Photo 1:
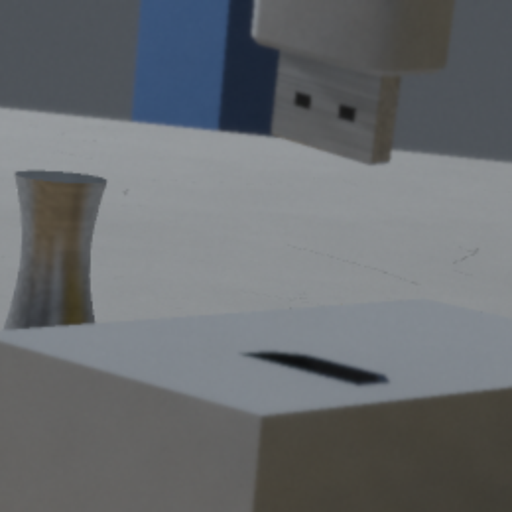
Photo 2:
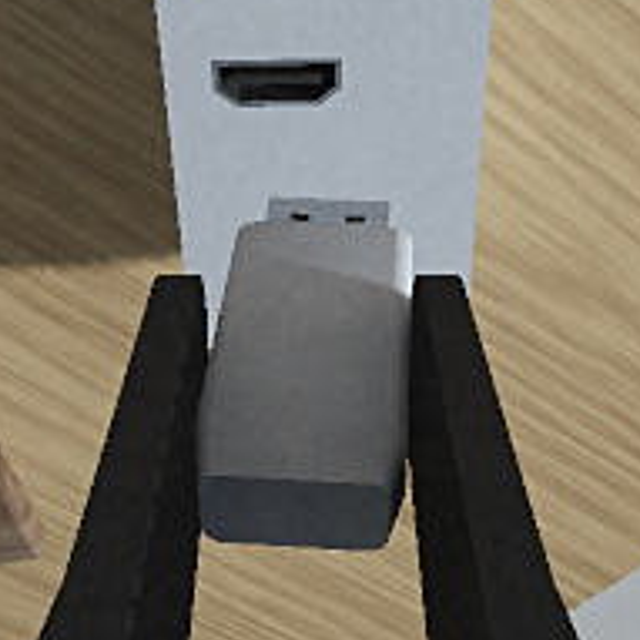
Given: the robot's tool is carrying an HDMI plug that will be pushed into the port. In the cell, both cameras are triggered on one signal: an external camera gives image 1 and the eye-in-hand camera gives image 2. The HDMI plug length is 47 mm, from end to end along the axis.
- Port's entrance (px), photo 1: [321, 367]
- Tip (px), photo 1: [335, 149]
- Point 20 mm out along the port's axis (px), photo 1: [342, 160]
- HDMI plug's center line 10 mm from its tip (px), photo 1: [348, 46]
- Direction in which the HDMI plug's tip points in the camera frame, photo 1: [-0.09, 0.91, 0.41]
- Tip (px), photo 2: [329, 214]
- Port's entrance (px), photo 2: [277, 82]
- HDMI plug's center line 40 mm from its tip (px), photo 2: [301, 455]
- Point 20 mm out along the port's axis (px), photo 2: [274, 174]
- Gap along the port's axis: 20.2 mm
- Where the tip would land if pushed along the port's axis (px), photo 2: [326, 119]
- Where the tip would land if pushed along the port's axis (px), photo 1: [315, 352]

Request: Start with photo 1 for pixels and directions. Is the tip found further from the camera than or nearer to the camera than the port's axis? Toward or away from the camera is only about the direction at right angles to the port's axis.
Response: Further

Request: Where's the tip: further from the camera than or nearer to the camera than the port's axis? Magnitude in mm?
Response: Further, 8.4 mm

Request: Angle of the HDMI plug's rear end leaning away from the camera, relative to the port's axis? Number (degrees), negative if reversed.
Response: -6

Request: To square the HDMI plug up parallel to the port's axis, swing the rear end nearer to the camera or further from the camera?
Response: Further
